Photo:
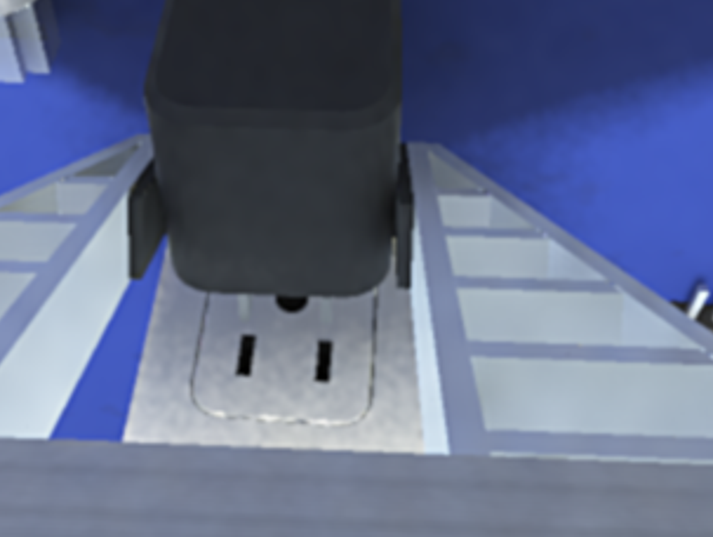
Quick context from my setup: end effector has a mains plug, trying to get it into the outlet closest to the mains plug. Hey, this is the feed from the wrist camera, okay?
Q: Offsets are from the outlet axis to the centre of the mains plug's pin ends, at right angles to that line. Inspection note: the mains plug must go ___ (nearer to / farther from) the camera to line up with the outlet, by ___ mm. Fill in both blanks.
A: Nearer to, 3.3 mm
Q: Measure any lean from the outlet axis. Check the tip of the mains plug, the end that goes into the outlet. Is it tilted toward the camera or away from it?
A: Toward the camera
